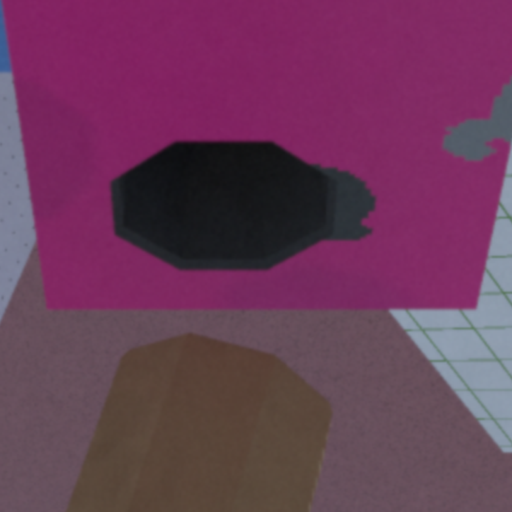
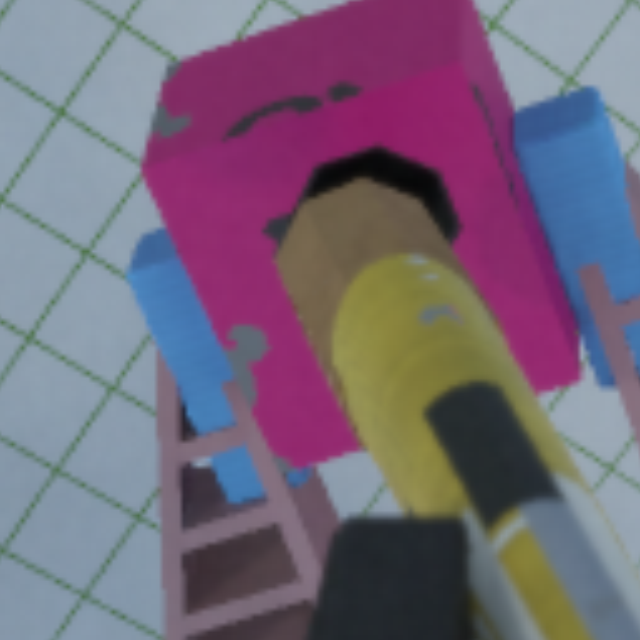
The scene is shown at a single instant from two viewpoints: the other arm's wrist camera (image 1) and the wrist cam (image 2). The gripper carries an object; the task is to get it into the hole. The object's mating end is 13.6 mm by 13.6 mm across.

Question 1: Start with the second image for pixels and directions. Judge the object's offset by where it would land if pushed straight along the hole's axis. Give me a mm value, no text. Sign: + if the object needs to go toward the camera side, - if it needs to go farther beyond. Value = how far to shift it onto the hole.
-3.1
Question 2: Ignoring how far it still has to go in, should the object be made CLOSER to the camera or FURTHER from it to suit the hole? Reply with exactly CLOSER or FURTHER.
FURTHER
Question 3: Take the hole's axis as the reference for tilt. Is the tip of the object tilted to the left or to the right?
The tip is tilted to the left.
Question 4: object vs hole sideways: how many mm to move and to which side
1.6 mm, right
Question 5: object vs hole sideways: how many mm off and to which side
1.6 mm, left
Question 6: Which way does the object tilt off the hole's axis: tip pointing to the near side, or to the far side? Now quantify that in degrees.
5° to the far side
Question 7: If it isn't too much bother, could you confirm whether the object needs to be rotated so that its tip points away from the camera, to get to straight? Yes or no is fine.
No
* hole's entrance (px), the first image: [223, 208]
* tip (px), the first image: [226, 396]
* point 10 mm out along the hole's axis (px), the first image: [223, 340]
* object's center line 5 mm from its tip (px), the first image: [205, 466]
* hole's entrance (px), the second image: [375, 224]
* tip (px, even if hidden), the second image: [355, 254]
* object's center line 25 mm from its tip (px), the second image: [425, 378]
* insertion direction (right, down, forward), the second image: [-0.06, -0.58, 0.81]
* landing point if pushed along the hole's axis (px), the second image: [359, 192]
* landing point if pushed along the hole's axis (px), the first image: [226, 238]
